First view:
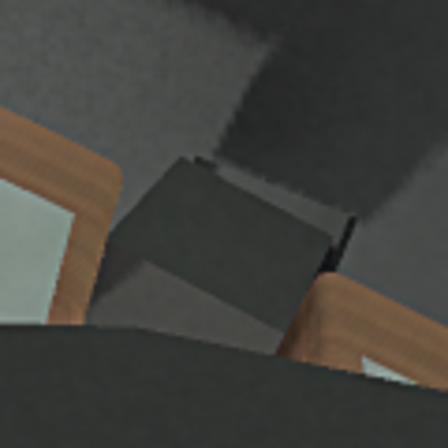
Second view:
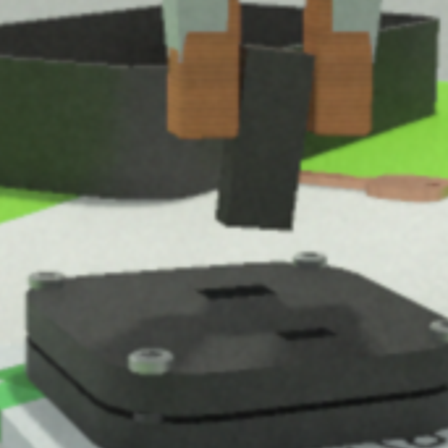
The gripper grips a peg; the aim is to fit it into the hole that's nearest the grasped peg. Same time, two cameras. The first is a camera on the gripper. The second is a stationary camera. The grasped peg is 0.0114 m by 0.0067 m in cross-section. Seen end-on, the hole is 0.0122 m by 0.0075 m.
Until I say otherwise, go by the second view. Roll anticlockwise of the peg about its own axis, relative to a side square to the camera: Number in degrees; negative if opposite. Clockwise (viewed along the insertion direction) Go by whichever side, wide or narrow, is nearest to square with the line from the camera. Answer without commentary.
18

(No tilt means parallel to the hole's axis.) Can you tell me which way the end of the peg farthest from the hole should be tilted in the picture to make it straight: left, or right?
Left

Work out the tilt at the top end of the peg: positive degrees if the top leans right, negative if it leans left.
+6°

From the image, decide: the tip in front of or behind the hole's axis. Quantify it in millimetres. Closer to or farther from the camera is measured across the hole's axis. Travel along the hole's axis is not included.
0.8 mm in front

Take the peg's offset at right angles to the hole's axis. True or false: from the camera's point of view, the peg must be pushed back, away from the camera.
True
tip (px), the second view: [253, 225]
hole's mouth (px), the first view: [257, 235]
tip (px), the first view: [234, 240]
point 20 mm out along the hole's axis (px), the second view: [238, 172]
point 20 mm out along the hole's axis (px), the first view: [252, 309]
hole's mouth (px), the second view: [236, 291]
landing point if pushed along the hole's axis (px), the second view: [252, 293]
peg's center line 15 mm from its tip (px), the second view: [264, 135]

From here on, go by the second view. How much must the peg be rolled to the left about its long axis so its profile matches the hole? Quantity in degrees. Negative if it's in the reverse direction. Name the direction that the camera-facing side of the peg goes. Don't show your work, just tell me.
-5
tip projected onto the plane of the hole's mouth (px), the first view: [237, 202]
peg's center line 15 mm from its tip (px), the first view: [202, 287]
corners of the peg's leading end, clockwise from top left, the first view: [180, 155], [334, 236], [287, 325], [135, 244]
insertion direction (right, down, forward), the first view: [0.00, -0.20, 0.98]

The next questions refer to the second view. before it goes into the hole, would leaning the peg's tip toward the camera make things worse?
yes

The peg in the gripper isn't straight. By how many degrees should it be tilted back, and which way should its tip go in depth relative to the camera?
2°, tip away from the camera
